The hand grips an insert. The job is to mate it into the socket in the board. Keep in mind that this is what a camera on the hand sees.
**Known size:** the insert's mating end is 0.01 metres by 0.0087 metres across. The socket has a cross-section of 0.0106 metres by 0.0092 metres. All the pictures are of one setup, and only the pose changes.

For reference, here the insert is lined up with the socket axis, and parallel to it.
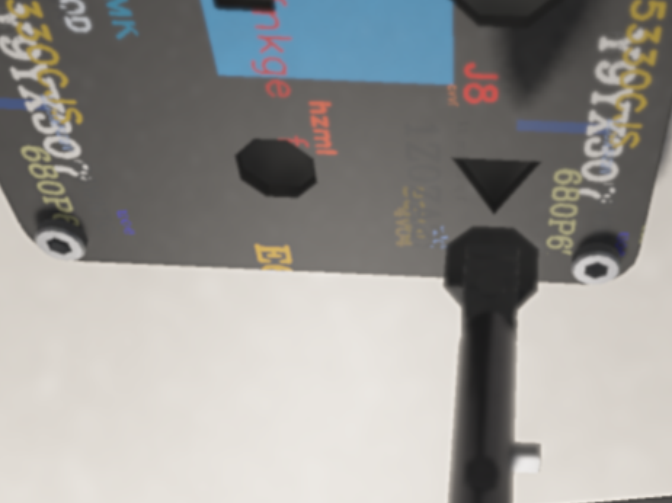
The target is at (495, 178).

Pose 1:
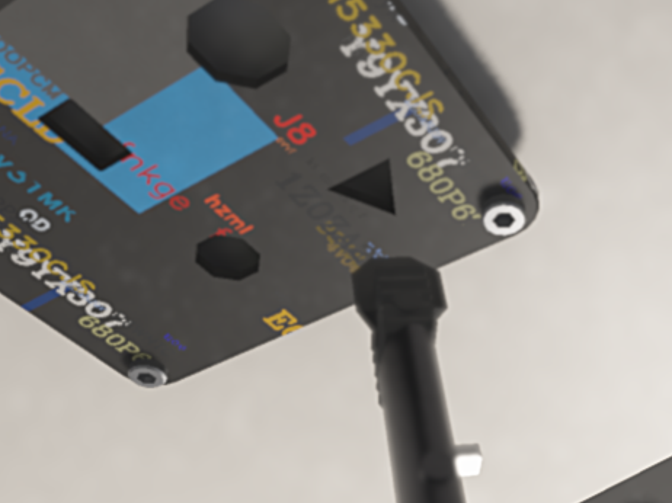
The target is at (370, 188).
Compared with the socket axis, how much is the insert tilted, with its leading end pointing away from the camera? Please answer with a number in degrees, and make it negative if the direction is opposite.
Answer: 6

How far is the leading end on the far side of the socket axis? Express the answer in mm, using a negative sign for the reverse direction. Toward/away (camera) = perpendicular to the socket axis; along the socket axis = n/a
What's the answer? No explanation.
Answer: -9.1

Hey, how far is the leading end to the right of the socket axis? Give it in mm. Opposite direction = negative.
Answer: 3.1

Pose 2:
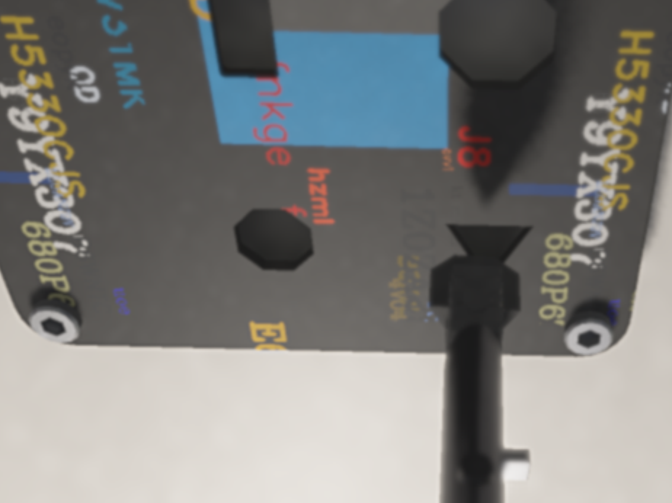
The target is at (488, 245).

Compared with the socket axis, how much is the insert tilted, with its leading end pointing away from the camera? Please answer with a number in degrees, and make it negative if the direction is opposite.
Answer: -3

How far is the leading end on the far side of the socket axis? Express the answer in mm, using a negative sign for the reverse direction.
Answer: -1.1

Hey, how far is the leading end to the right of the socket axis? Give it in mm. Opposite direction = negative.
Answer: -1.8

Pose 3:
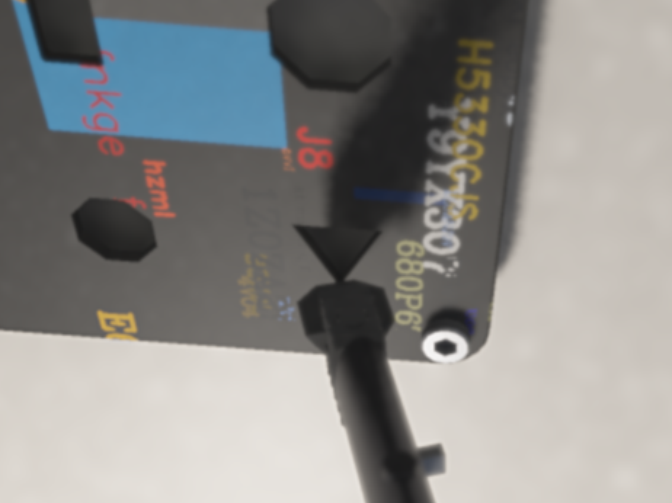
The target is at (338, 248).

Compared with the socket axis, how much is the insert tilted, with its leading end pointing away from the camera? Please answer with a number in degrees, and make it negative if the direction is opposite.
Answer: 8

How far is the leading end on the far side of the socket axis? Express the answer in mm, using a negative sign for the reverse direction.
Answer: 4.1

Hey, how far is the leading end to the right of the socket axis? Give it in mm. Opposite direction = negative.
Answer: 0.7

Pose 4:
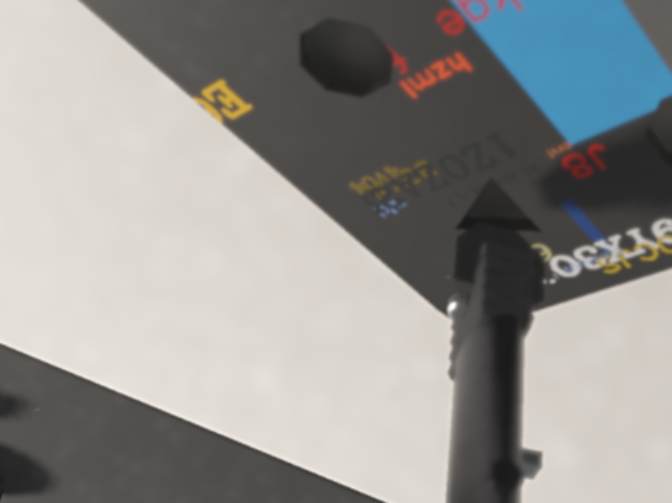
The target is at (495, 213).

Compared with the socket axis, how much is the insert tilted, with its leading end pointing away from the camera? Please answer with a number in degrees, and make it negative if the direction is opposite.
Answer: 4

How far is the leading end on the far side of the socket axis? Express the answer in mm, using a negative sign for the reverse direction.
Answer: -1.5

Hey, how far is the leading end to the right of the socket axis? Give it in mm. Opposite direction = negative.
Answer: 0.2

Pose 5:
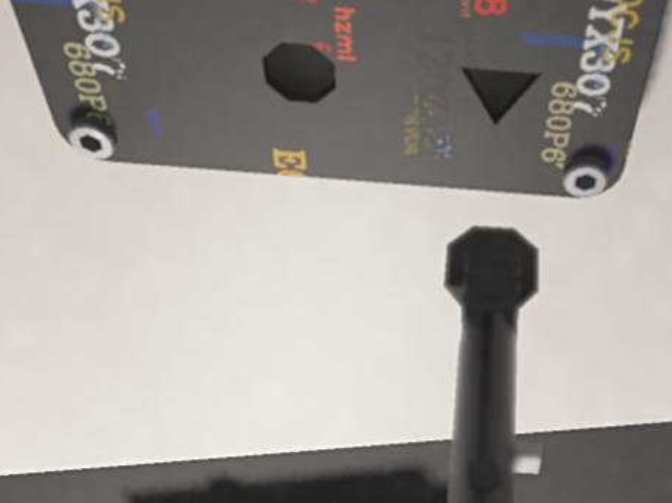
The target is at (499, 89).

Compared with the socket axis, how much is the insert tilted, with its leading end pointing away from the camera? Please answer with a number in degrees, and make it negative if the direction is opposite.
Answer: 0

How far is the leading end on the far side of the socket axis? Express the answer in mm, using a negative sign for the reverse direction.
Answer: -2.0

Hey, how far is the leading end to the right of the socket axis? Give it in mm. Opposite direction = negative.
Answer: 0.1

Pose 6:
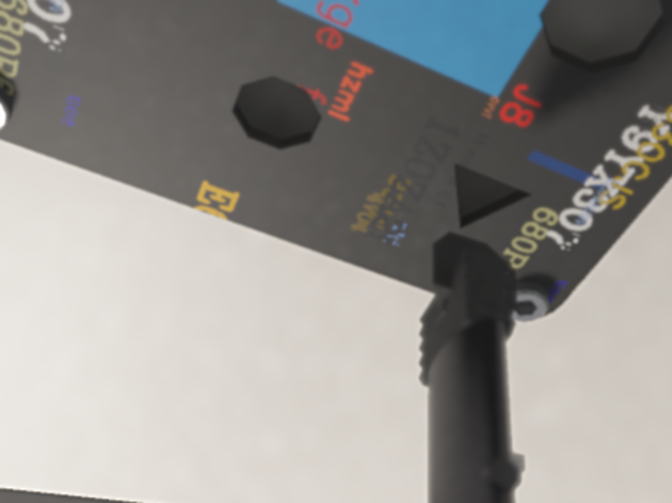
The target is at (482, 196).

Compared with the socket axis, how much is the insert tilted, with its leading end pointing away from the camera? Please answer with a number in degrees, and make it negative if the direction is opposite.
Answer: -1

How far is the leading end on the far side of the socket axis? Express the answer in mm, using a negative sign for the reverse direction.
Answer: -1.2

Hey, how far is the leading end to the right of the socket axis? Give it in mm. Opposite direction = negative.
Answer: -2.1
